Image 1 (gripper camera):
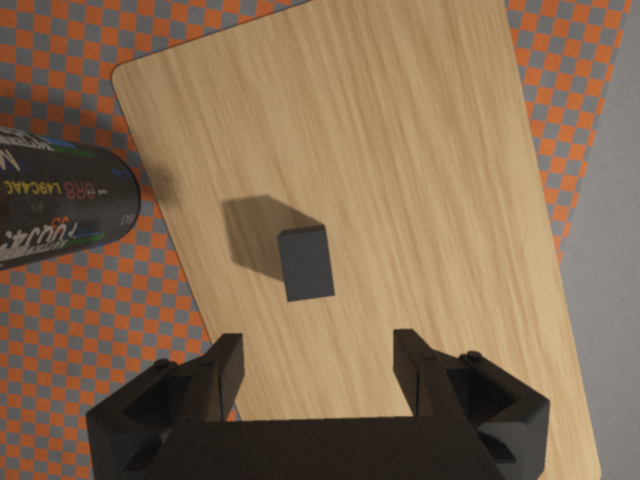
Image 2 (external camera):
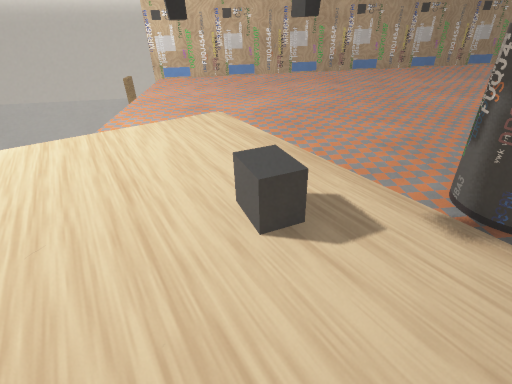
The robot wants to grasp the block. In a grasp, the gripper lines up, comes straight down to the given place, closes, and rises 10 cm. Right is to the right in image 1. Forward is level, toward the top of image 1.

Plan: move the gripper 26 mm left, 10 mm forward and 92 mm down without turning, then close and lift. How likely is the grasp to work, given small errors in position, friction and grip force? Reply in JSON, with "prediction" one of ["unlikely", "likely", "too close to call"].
{"prediction": "unlikely"}

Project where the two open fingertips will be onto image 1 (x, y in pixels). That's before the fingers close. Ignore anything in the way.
(235, 275) and (325, 273)

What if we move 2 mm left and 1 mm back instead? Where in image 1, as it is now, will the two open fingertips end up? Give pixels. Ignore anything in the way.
(239, 357) and (388, 353)

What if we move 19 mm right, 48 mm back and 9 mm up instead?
(288, 472) and (439, 468)

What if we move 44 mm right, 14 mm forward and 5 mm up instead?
(349, 326) and (504, 322)

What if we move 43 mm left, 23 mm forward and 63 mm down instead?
(193, 267) and (297, 265)

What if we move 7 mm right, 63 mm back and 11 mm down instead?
(267, 464) and (397, 461)

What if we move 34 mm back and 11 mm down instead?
(251, 410) and (385, 406)

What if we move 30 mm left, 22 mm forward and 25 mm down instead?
(192, 286) and (321, 283)
